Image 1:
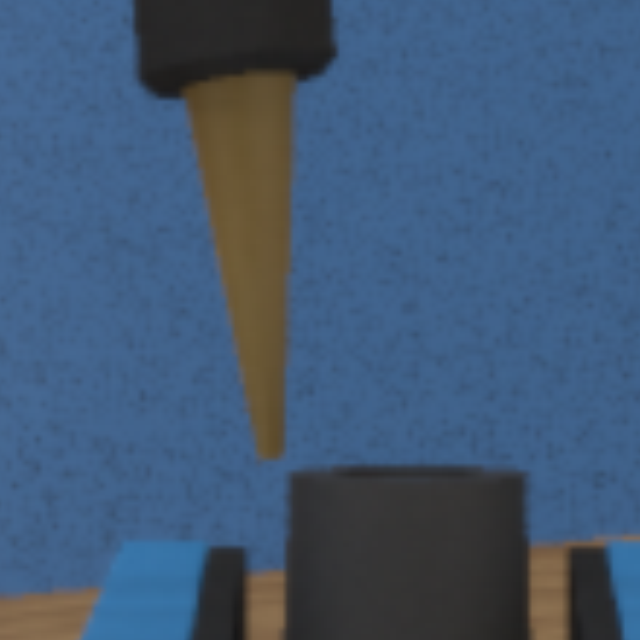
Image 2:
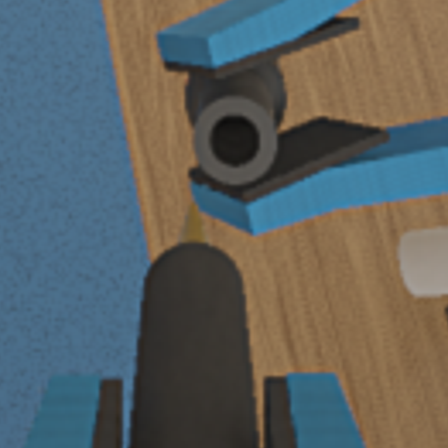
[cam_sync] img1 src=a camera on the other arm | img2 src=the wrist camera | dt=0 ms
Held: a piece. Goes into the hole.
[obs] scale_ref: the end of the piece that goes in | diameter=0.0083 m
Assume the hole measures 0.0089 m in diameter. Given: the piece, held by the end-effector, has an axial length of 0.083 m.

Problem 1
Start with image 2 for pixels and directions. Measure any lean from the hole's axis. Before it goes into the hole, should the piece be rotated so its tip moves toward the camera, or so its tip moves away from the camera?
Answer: It should be rotated so its tip moves away from the camera.

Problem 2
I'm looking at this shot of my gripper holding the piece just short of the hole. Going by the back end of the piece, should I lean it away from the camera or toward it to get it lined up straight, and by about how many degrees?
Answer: Toward the camera, 7°

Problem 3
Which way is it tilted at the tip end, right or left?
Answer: left

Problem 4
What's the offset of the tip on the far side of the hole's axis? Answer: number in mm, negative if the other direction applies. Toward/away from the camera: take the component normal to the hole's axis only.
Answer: 11.6

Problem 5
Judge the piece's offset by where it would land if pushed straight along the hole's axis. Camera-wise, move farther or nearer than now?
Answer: Nearer

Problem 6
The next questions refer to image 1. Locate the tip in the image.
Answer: (271, 458)

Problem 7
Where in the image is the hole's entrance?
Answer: (407, 472)

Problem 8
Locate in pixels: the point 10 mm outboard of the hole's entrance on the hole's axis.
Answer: (407, 288)

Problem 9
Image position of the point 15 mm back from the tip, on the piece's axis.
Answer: (250, 212)

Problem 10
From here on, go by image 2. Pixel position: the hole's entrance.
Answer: (234, 140)

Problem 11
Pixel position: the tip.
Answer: (193, 207)

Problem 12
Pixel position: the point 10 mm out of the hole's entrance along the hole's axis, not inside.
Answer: (234, 158)

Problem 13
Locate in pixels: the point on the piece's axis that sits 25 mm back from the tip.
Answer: (193, 293)

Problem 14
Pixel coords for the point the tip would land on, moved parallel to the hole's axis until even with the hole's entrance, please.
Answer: (193, 206)

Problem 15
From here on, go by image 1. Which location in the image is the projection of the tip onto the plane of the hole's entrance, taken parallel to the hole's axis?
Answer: (271, 462)
